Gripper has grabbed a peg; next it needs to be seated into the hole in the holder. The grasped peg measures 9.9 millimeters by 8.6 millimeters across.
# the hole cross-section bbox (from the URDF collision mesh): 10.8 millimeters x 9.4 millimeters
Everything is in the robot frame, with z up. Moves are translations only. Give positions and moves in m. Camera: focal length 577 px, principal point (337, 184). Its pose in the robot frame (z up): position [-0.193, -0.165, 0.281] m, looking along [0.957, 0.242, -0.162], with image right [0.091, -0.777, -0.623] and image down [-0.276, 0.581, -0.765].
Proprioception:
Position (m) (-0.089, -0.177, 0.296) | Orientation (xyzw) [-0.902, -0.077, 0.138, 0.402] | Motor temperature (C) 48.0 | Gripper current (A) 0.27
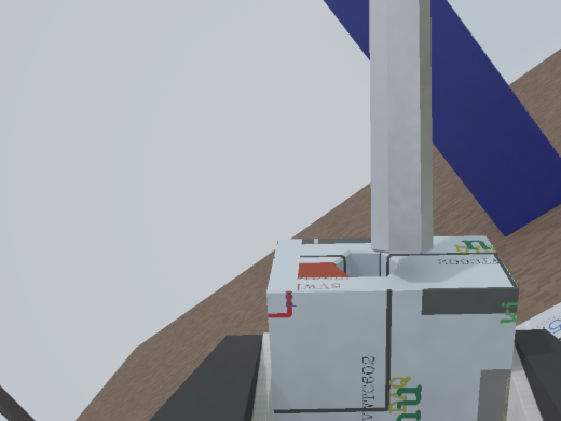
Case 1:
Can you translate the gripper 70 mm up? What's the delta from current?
(0.000, 0.000, 0.070)
